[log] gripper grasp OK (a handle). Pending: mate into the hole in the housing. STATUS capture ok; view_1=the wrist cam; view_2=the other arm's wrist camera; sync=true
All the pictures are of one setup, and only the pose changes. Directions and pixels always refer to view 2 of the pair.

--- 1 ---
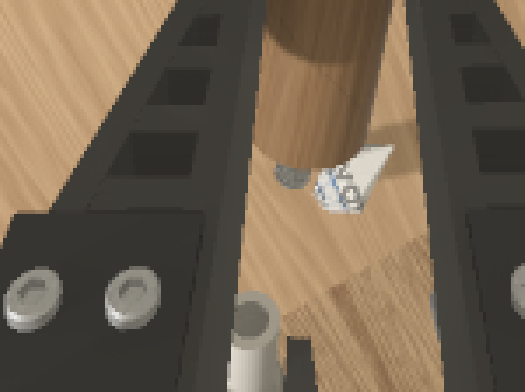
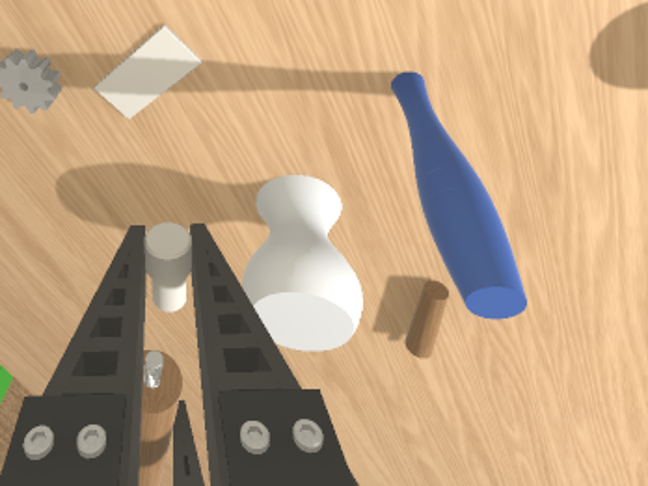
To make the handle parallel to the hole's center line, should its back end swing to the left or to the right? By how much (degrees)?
6° right
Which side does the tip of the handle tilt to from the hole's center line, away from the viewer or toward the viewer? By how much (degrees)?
0°
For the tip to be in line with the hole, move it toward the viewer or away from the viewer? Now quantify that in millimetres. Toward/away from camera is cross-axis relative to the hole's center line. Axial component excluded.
0.0 mm
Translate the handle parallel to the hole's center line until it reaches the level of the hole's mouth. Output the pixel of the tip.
(151, 297)
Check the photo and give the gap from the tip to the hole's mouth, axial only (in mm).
30.2

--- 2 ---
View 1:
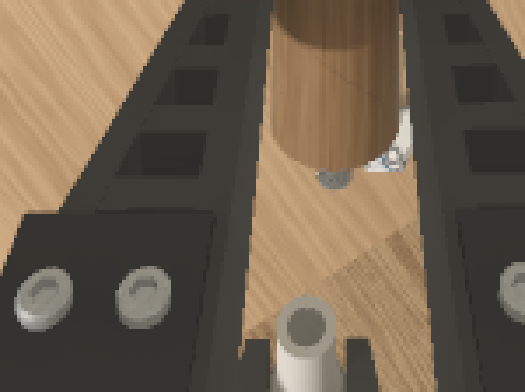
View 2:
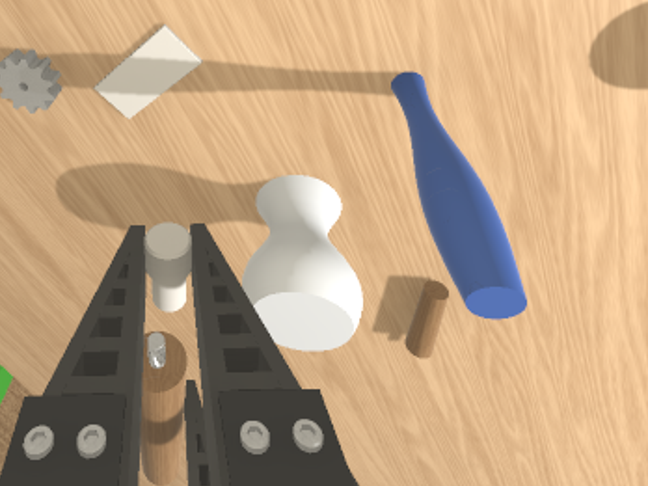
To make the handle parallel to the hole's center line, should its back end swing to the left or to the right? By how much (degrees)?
0°
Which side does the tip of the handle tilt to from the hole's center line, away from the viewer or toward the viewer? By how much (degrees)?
2° toward
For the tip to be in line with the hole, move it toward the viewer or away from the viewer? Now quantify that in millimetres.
4.4 mm toward
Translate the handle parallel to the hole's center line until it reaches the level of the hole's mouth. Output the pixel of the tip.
(153, 284)
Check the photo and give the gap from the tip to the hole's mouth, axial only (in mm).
27.4

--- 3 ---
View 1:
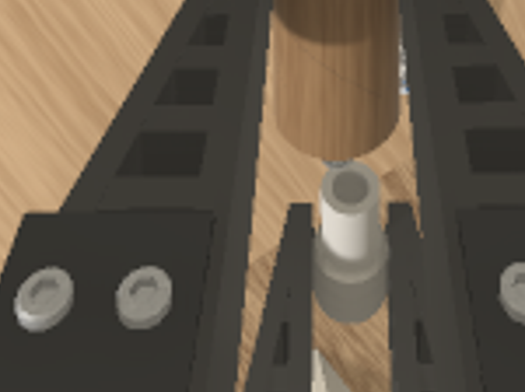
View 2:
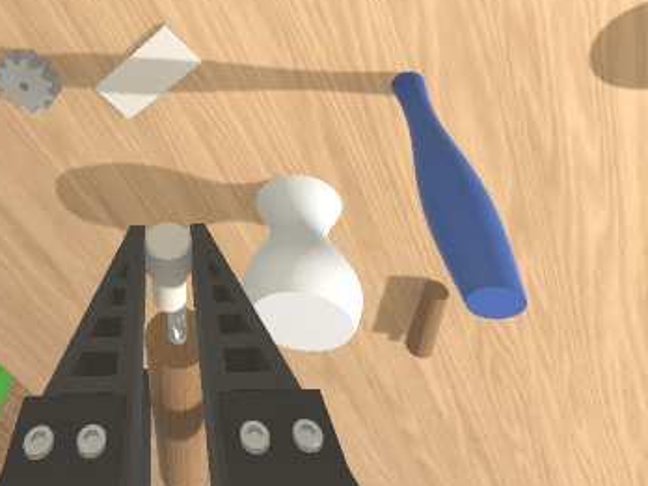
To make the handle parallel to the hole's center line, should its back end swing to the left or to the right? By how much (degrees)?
0°
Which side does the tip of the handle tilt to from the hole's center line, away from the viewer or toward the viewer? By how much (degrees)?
2° away
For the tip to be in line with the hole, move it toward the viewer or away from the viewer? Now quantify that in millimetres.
0.2 mm toward
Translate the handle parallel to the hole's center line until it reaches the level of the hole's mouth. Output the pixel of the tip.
(176, 295)
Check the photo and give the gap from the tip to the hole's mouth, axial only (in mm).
6.8

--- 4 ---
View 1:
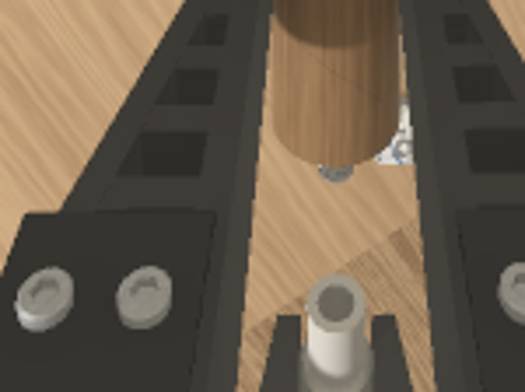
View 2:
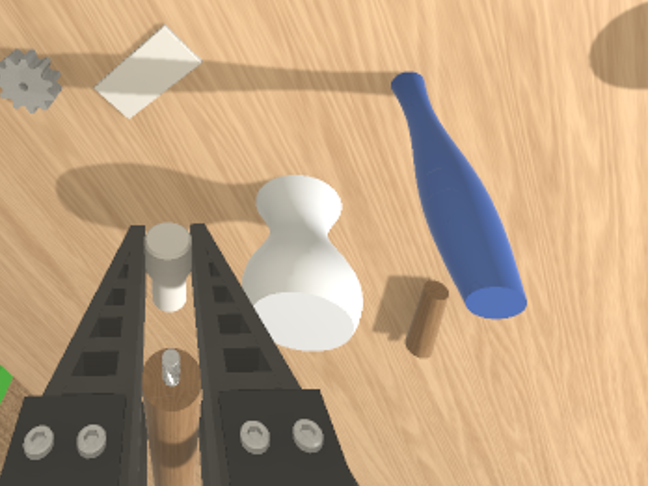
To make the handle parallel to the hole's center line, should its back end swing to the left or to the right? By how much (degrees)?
0°
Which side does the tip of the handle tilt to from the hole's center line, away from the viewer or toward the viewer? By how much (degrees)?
0°
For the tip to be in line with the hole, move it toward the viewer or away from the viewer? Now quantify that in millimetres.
0.0 mm
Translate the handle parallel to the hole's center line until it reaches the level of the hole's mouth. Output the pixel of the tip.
(169, 296)
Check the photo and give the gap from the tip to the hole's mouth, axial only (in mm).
29.8

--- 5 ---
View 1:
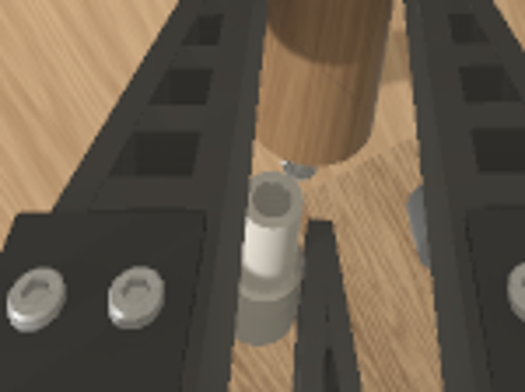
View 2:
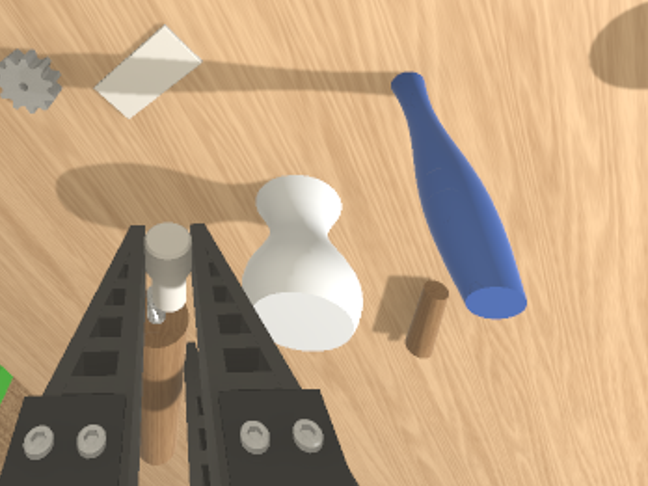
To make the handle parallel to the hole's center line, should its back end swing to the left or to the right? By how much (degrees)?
2° right
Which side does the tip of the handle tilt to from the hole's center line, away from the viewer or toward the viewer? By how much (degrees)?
0°
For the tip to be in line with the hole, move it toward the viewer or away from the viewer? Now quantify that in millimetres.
4.0 mm toward
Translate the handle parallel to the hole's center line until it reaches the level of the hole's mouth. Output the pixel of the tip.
(156, 285)
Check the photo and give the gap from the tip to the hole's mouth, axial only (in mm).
2.8

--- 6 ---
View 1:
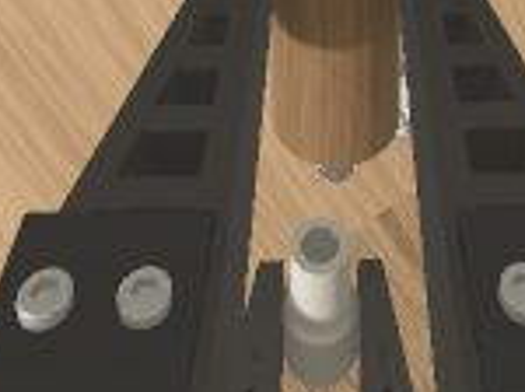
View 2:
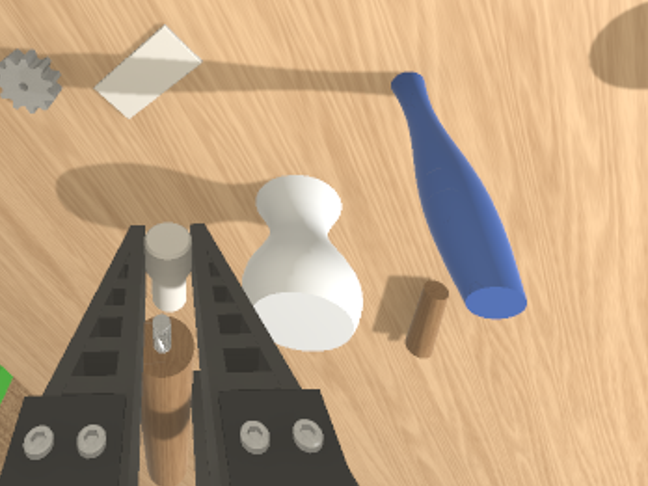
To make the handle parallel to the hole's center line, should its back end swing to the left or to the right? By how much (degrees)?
0°
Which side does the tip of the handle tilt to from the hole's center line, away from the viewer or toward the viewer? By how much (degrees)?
0°
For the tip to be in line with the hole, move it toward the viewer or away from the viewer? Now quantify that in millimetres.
1.8 mm toward
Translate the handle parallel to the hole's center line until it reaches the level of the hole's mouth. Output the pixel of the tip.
(160, 291)
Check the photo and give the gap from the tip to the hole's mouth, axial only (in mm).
14.3
